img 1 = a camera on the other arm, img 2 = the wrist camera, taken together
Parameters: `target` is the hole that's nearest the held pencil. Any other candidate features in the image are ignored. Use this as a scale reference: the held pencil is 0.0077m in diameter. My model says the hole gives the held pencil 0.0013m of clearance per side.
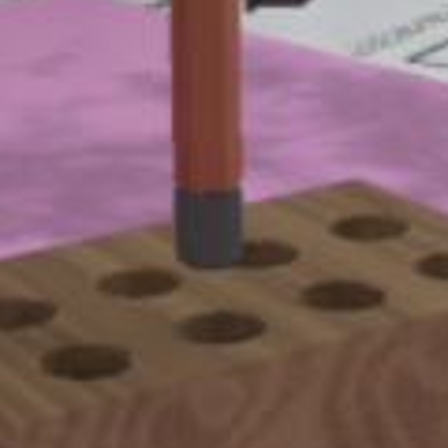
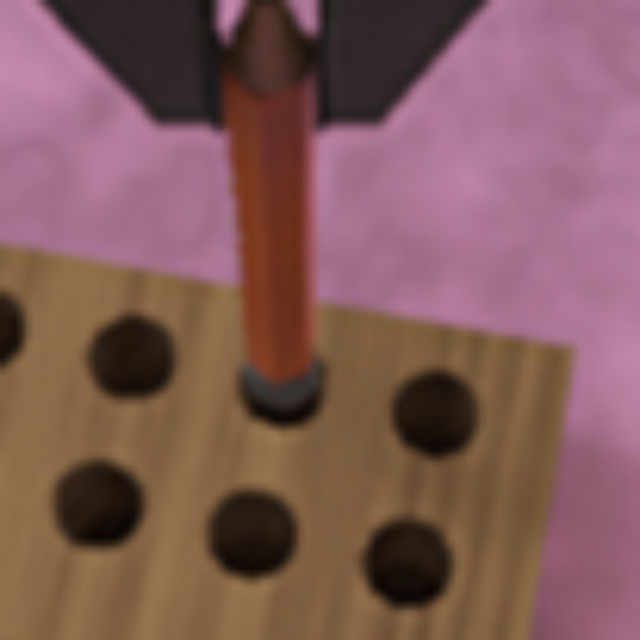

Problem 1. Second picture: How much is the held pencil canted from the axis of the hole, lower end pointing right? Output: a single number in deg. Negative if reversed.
0
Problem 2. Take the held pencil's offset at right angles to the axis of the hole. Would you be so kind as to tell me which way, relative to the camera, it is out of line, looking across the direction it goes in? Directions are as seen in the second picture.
Toward the camera
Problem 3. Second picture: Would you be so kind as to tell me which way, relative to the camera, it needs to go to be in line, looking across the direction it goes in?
Away from the camera
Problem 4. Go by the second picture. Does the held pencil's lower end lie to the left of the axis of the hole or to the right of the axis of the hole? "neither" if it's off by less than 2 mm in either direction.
neither
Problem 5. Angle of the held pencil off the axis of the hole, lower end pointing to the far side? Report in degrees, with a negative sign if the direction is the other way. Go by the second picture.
0
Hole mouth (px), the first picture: (217, 325)
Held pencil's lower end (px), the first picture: (209, 262)
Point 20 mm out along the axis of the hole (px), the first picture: (215, 158)
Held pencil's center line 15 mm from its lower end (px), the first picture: (207, 135)
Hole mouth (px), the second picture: (283, 385)
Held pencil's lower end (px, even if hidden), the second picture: (282, 376)
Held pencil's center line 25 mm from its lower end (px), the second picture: (279, 302)
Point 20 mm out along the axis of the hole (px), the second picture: (280, 329)
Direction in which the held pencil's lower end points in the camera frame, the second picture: [0.00, 0.31, 0.95]
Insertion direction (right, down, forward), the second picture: [0.01, 0.31, 0.95]
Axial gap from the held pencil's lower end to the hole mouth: 7.4 mm
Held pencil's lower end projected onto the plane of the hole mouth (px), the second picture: (283, 396)
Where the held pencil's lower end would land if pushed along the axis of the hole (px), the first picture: (210, 322)
